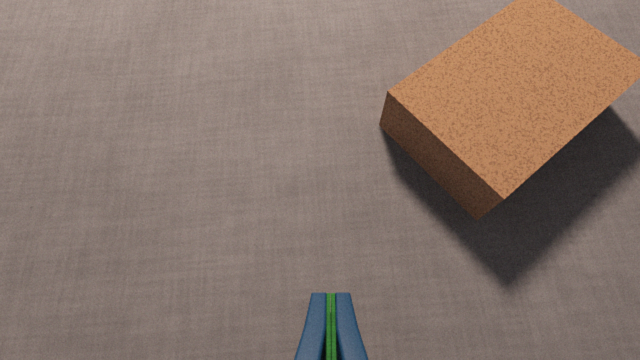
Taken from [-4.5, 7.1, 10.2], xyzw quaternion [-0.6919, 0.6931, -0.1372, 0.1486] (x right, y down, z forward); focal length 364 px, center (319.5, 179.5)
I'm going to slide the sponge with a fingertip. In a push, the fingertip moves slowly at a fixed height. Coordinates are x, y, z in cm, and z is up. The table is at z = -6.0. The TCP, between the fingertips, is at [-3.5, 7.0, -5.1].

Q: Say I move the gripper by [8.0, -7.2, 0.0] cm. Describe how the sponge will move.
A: It slides along with almost no turn.

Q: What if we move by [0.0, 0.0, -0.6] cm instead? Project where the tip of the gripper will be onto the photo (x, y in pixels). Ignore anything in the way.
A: [330, 308]

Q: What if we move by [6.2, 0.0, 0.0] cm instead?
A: [329, 167]

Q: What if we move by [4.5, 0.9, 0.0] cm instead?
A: [309, 200]

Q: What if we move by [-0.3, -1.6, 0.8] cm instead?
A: [373, 314]

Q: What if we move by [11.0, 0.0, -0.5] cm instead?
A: [328, 88]
